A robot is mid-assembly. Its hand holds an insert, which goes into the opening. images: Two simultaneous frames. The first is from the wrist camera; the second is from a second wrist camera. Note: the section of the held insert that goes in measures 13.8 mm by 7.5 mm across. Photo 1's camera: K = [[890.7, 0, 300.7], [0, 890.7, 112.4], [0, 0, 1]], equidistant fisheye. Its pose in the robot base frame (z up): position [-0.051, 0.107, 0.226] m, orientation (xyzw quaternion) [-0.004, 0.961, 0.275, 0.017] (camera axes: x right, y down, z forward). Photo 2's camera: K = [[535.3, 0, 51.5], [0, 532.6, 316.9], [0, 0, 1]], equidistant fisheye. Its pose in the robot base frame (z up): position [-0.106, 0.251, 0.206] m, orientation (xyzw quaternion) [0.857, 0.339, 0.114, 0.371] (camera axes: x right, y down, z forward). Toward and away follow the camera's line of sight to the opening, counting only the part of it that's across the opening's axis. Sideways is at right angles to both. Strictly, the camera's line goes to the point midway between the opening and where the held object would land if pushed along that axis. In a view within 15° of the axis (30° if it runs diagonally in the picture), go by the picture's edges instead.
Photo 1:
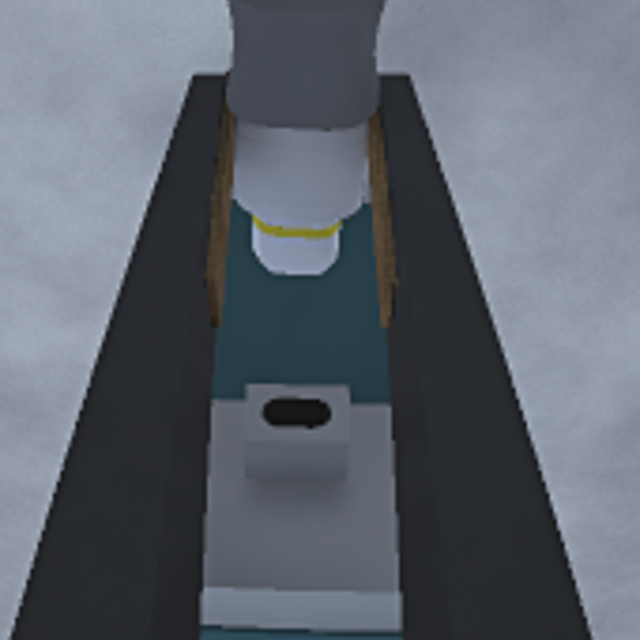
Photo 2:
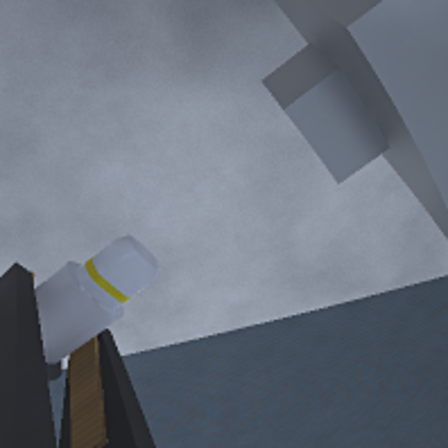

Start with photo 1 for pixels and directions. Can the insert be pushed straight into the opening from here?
No. Swing the insert's back end 5° away from the viewer, pivoting on its leading end. Shift the insert 1.9 mm away from the viewer. Then guide it straight in.

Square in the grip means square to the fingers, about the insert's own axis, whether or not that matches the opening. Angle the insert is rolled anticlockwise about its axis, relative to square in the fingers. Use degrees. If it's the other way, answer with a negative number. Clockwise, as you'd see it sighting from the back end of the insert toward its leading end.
-3
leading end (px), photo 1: (295, 261)
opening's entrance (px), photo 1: (296, 412)
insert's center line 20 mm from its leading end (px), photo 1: (299, 171)
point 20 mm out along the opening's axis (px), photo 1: (296, 346)
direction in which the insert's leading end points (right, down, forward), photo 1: [-0.03, 0.80, 0.60]
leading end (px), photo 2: (144, 252)
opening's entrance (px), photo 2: (300, 131)
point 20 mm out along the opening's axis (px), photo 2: (225, 187)
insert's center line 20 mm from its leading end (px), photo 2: (79, 302)
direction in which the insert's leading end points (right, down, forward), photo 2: [0.70, -0.54, -0.48]
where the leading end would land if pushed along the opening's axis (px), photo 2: (303, 135)
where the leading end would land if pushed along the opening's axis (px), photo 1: (296, 419)

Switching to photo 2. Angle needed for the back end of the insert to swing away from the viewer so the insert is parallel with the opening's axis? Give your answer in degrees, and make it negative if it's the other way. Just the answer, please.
6

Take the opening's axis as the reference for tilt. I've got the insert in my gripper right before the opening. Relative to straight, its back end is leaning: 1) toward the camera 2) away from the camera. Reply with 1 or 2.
1
